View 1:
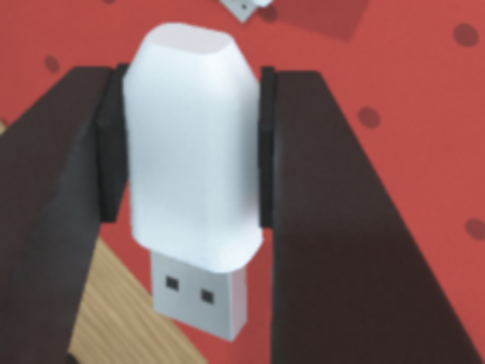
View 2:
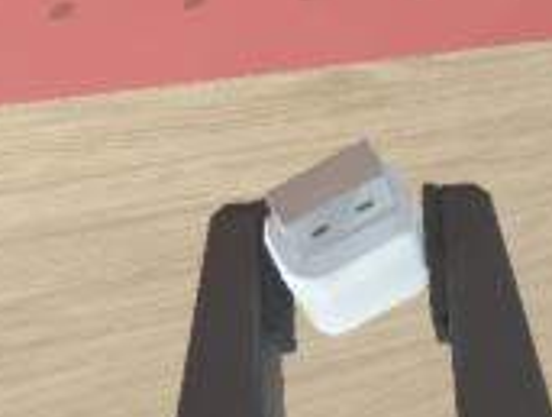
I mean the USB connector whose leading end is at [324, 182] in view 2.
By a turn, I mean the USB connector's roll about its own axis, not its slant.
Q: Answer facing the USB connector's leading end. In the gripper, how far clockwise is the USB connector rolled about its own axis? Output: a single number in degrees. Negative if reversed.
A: -25

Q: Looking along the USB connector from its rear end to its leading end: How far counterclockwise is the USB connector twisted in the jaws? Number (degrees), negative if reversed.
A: -25

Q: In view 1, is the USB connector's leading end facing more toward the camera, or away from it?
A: away

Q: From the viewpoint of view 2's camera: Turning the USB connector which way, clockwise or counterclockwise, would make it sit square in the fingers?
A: clockwise

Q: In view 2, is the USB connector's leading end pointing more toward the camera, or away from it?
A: toward
